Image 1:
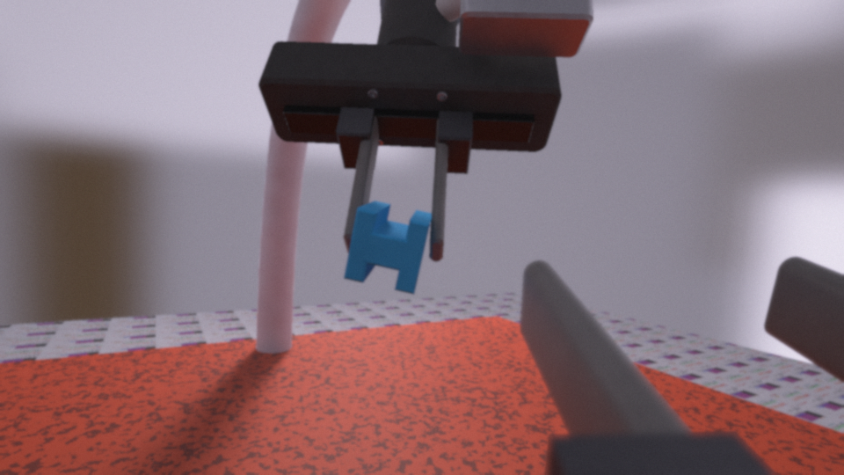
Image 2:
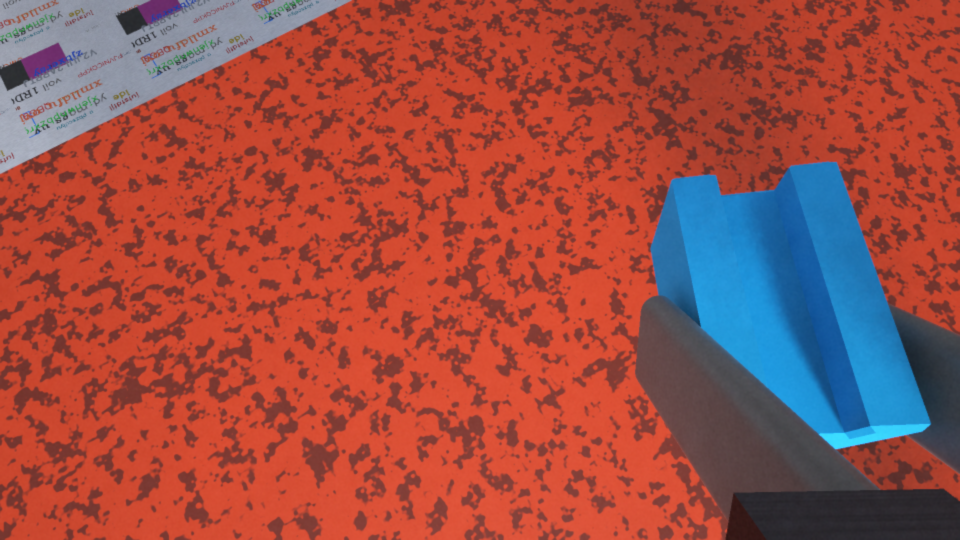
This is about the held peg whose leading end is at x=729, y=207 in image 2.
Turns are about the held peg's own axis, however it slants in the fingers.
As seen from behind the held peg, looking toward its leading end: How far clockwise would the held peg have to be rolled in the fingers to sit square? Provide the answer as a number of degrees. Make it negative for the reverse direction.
+9.8
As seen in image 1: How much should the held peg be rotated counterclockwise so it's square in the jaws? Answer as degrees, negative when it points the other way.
+9.8
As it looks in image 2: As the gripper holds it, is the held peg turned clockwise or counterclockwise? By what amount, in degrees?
9.8° counterclockwise
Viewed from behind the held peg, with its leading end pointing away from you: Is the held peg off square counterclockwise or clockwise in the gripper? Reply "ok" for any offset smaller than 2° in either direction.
Counterclockwise
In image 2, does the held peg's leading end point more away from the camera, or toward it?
Away
